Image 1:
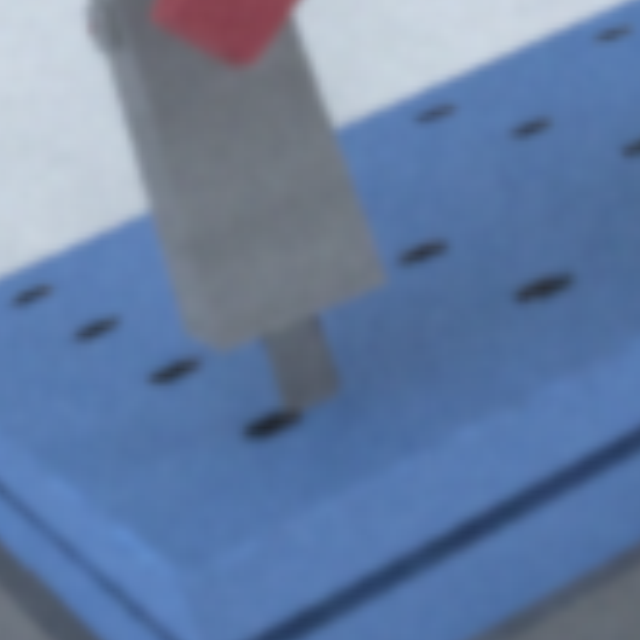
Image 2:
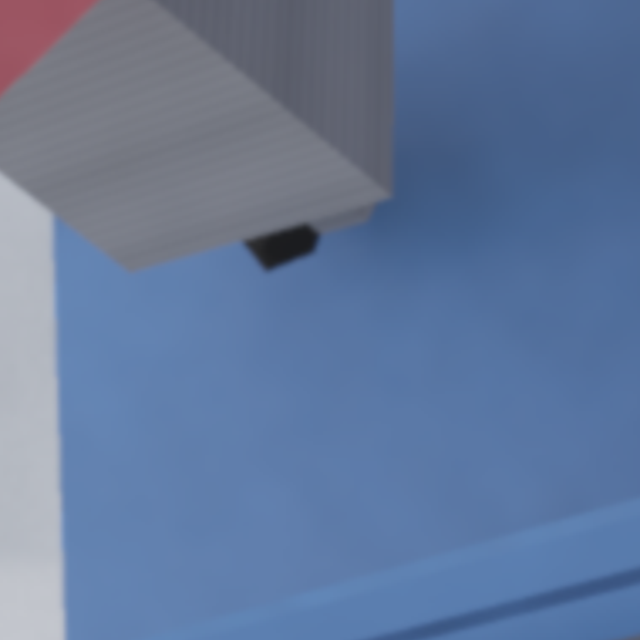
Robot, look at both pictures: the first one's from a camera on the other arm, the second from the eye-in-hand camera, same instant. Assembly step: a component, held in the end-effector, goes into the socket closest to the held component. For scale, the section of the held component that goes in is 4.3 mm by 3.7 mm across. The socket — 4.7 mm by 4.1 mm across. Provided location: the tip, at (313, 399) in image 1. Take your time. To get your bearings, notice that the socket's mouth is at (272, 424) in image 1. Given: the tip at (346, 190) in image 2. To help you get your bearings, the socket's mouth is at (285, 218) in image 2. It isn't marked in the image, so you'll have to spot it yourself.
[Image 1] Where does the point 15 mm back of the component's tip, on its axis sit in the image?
(242, 174)
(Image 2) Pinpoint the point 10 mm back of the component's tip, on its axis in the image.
(199, 70)
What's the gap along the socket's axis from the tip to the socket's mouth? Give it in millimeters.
0.3 mm
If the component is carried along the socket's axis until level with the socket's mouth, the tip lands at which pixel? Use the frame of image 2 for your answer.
(350, 193)
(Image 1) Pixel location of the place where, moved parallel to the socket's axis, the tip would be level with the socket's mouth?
(315, 403)
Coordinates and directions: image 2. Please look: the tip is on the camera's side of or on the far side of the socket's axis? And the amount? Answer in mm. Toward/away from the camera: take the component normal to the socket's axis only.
2.2 mm to the camera's side
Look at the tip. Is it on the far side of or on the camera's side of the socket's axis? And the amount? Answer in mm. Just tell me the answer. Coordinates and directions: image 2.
2.2 mm to the camera's side
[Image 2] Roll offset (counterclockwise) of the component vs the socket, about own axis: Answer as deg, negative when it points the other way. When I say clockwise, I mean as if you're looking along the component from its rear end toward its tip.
-5
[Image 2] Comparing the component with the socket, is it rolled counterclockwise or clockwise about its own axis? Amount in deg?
5° clockwise
